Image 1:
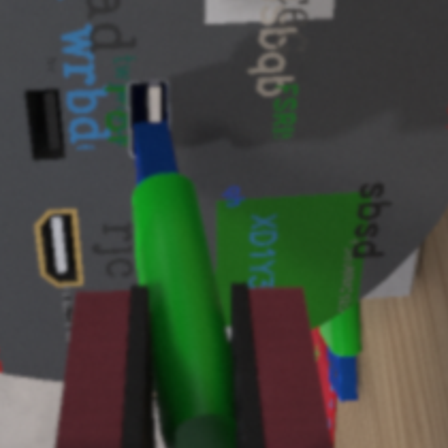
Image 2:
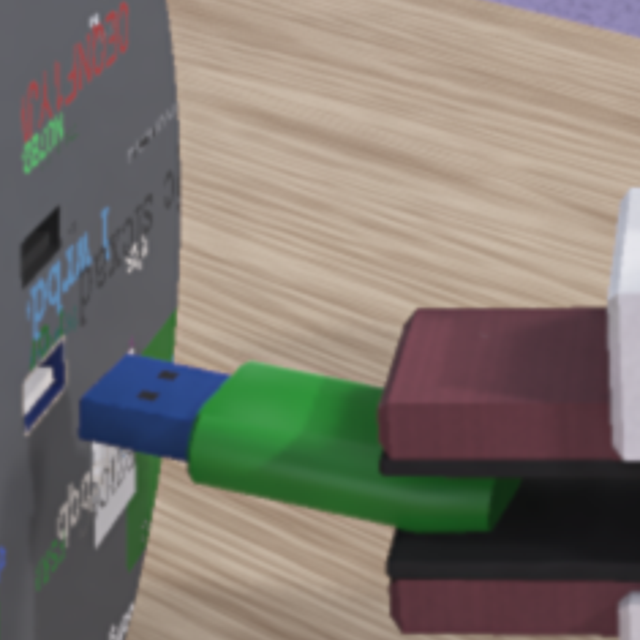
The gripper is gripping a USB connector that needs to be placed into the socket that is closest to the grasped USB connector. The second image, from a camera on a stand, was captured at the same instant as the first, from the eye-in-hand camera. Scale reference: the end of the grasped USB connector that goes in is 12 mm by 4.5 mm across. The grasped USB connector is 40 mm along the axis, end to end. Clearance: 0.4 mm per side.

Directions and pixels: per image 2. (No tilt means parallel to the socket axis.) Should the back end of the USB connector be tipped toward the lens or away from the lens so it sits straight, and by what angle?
Away from the lens, 3°
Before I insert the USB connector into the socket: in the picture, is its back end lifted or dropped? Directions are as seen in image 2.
Dropped
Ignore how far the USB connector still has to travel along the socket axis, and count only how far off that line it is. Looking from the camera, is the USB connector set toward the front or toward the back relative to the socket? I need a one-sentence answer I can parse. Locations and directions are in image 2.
It is set toward the front.
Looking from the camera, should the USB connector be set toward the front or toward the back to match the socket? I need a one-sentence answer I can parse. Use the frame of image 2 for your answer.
It should be set toward the back.
